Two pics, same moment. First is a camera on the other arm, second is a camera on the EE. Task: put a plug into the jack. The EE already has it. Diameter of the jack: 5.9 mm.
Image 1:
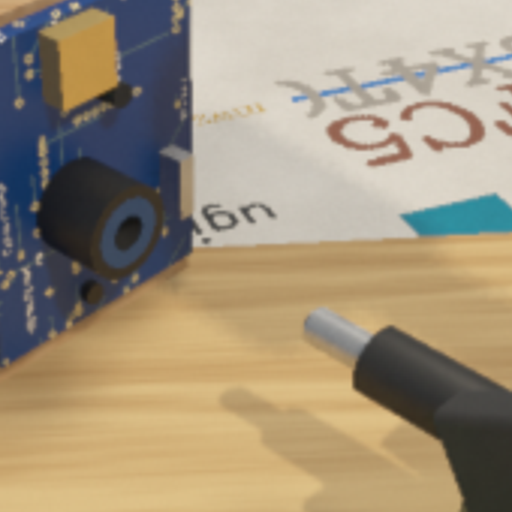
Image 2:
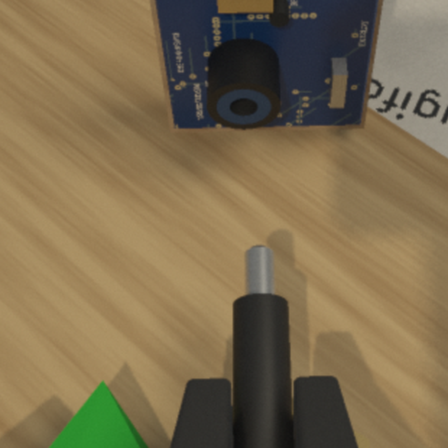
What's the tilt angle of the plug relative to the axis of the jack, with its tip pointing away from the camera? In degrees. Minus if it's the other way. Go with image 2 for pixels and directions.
-2
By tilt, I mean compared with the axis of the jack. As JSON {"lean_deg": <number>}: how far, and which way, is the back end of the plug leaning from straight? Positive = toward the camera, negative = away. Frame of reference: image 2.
{"lean_deg": -2}
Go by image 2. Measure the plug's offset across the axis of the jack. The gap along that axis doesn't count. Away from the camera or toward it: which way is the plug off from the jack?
away
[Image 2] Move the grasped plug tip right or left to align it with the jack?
Left
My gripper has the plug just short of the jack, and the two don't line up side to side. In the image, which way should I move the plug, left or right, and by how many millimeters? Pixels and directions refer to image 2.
Left, 2.6 mm
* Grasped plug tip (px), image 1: [311, 322]
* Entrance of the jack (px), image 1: [128, 232]
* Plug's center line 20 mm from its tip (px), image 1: [431, 391]
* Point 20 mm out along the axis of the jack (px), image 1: [228, 286]
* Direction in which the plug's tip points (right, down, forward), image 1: [-0.71, -0.45, 0.54]
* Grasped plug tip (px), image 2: [259, 249]
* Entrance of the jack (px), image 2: [243, 107]
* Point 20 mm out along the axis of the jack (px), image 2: [244, 188]
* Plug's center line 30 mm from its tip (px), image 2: [262, 409]
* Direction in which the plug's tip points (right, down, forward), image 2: [-0.02, -0.86, 0.52]
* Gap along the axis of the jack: 32.9 mm
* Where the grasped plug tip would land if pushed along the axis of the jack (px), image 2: [256, 110]
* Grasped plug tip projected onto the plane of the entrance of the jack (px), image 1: [140, 232]
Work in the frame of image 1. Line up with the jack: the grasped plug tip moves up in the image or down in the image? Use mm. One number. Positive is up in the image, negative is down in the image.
-0.9
